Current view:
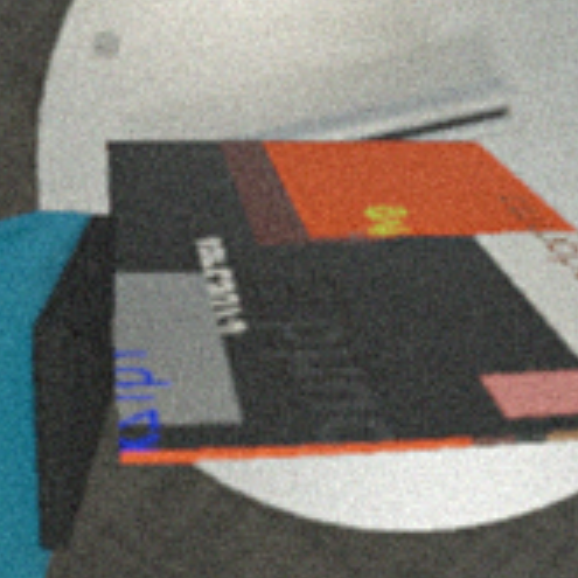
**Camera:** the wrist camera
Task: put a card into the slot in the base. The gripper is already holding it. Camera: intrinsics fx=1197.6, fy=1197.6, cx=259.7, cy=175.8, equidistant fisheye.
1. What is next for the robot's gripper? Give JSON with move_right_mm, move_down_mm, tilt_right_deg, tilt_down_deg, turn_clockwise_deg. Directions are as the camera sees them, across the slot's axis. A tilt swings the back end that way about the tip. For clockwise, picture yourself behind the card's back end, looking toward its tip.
{"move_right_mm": 6.1, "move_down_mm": 3.2, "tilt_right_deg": -6, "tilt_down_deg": -4, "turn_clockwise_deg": -14}
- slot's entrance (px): (333, 151)
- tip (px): (296, 143)
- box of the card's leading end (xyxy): [115, 140, 468, 146]
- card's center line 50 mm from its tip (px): (374, 272)
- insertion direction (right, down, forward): [-0.03, -0.23, 0.97]
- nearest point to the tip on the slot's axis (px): (338, 165)
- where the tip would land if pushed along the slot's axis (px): (292, 130)
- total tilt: 7.3 deg
